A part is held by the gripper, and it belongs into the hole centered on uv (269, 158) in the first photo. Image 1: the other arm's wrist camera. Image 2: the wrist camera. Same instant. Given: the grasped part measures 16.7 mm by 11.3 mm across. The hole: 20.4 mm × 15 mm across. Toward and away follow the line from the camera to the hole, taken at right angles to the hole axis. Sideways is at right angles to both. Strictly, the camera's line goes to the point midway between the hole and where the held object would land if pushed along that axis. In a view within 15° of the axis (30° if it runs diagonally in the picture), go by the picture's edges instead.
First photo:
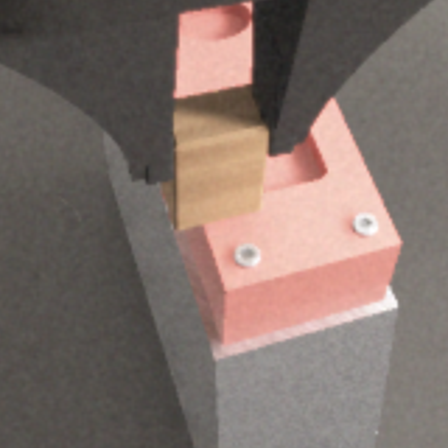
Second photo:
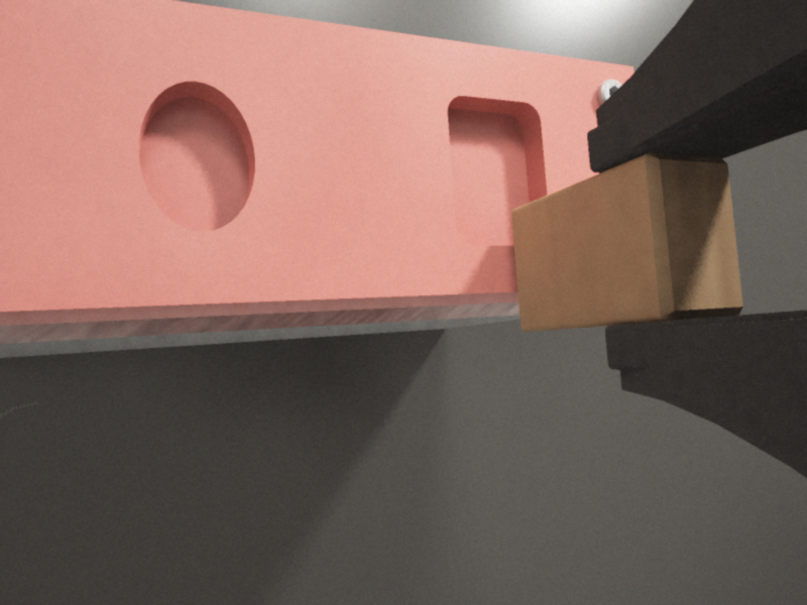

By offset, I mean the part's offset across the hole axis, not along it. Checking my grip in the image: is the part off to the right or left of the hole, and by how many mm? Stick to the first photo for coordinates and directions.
Left, 11 mm

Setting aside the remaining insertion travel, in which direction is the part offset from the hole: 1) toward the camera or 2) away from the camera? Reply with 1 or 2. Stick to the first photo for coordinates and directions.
1

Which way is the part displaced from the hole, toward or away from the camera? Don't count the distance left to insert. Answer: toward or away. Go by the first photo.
toward
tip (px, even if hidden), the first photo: [211, 199]
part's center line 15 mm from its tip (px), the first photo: [212, 151]
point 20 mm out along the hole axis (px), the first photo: [276, 93]
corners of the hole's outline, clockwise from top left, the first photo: [208, 140], [305, 119], [331, 176], [230, 201]
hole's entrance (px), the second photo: [500, 171]
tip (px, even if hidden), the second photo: [546, 270]
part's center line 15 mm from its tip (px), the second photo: [623, 252]
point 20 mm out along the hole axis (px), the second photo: [599, 118]
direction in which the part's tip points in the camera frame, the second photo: [-0.39, 0.09, 0.92]
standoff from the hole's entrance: 0 mm
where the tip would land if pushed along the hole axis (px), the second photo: [546, 270]
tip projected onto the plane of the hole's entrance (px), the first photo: [211, 199]

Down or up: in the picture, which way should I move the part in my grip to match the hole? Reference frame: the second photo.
up

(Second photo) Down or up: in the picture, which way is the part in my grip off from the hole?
down
